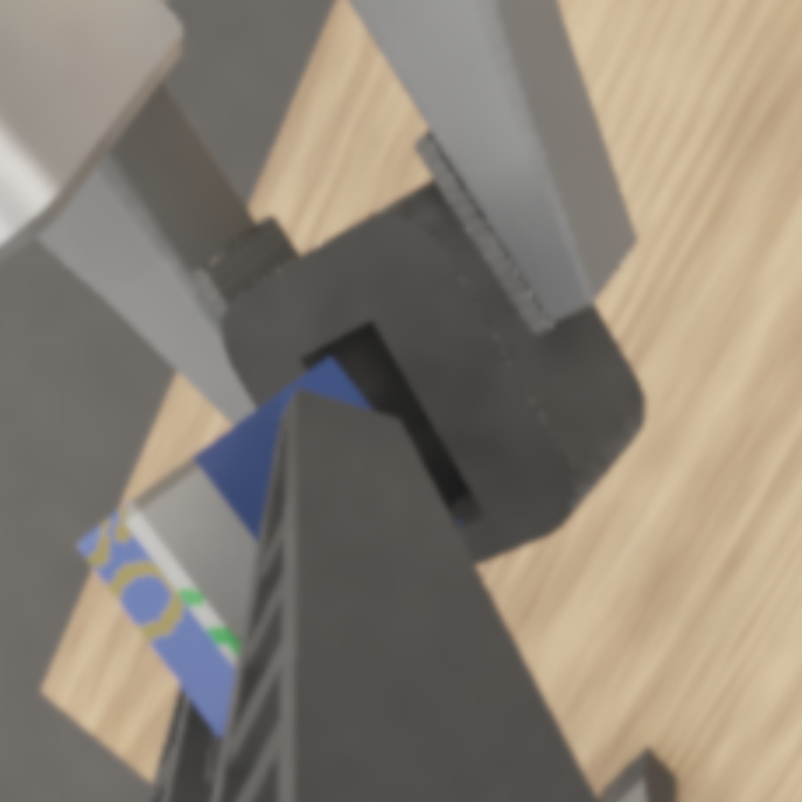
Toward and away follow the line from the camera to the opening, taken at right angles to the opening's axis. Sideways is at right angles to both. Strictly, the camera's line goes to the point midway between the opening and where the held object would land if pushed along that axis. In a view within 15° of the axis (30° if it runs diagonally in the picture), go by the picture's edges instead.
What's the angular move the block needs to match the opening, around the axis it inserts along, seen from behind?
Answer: 9 degrees clockwise

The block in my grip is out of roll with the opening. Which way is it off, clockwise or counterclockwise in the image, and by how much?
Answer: Counterclockwise, by 9°.

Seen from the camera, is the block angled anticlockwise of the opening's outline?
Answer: Yes

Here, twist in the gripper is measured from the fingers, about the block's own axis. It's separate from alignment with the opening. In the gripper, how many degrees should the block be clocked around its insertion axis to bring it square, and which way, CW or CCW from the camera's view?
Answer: 22° CCW

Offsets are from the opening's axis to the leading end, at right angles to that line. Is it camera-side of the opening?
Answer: Yes.

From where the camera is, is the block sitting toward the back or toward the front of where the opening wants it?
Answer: front
